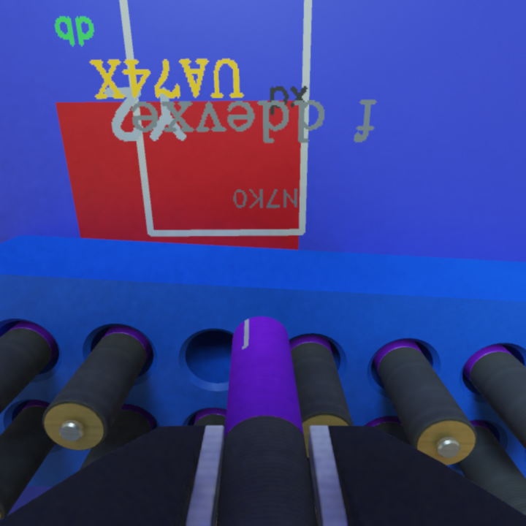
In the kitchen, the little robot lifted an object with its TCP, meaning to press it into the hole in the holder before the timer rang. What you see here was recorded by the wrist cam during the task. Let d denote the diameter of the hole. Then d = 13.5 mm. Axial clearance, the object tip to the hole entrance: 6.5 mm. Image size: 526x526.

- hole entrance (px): [215, 360]
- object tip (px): [260, 339]
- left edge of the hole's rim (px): [184, 357]
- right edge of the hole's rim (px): [246, 364]
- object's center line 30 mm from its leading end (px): [266, 496]
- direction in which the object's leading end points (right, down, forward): [-0.04, -0.39, 0.92]
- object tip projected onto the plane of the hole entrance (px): [261, 322]
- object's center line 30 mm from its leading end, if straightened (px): [256, 486]
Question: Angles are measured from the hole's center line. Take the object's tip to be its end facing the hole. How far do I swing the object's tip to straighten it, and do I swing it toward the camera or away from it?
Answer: 2.9°, away from the camera
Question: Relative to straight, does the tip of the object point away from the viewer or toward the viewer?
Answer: toward
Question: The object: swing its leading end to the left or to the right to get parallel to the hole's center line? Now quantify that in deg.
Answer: right, 2.5°
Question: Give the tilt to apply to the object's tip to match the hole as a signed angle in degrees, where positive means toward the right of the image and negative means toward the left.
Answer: +2.5°
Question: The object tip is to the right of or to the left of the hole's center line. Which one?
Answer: right
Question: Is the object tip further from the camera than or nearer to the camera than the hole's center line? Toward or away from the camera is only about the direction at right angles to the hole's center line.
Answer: nearer
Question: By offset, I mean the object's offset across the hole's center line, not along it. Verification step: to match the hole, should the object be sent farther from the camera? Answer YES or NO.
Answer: YES
